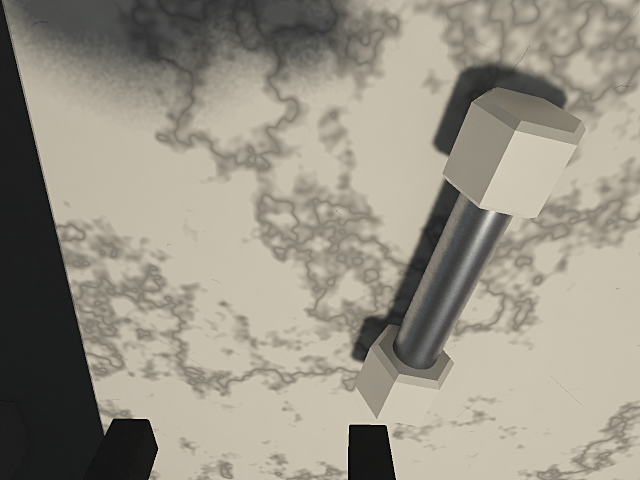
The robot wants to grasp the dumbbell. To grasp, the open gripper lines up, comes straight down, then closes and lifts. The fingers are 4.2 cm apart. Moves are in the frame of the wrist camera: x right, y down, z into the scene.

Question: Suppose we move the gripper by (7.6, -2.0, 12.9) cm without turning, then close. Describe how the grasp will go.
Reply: It slips out of the fingers as they lift.

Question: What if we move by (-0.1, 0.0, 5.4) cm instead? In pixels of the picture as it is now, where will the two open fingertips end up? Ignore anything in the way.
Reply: (205, 371) and (337, 374)

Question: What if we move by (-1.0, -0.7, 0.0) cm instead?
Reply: (108, 404) and (302, 408)

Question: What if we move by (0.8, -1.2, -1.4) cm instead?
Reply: (170, 401) and (393, 406)

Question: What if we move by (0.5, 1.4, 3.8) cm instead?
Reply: (211, 434) and (357, 438)
